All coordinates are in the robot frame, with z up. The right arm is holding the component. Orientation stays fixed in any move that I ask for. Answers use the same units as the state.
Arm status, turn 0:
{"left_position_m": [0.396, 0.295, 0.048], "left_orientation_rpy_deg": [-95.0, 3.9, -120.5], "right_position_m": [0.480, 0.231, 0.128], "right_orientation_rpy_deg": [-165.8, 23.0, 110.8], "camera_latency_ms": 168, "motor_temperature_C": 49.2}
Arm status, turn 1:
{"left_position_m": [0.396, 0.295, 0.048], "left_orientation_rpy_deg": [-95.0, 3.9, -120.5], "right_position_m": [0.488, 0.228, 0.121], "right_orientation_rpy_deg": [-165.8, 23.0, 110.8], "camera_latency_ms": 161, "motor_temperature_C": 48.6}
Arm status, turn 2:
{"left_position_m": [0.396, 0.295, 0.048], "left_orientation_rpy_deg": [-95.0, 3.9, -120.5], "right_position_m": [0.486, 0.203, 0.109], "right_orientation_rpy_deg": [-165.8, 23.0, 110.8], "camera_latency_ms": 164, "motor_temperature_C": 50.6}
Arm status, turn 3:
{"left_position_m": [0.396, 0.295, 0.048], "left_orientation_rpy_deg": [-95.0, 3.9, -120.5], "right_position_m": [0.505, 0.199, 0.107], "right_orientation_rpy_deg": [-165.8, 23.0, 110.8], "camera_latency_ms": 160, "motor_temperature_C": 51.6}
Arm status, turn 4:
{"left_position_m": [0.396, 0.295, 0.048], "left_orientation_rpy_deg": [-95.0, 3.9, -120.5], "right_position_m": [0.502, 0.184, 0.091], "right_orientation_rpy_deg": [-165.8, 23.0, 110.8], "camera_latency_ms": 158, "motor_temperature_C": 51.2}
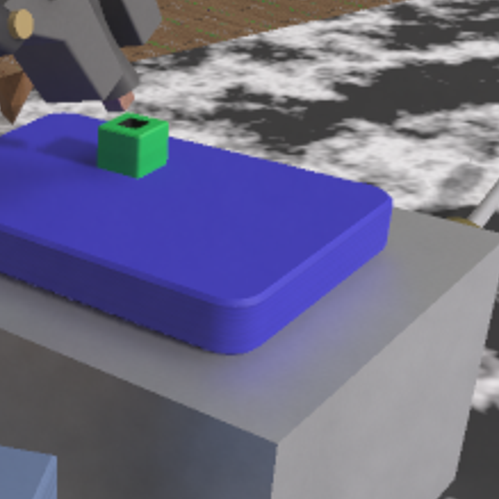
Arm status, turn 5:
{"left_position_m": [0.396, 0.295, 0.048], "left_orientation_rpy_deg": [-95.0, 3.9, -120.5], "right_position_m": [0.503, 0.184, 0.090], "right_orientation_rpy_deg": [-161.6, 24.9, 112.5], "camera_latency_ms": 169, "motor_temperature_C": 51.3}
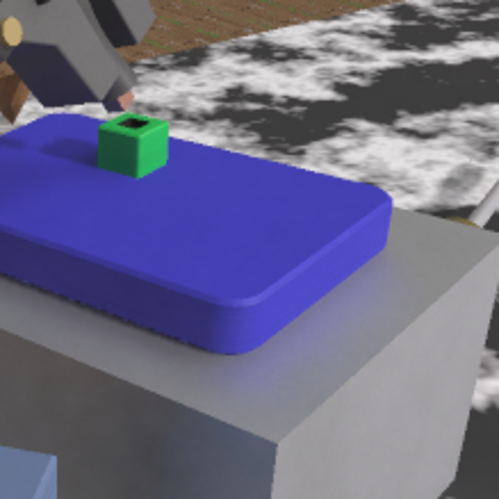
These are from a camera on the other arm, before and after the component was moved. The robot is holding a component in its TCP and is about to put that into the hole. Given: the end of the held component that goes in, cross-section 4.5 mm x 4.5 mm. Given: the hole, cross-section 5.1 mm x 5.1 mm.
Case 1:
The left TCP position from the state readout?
[0.396, 0.295, 0.048]
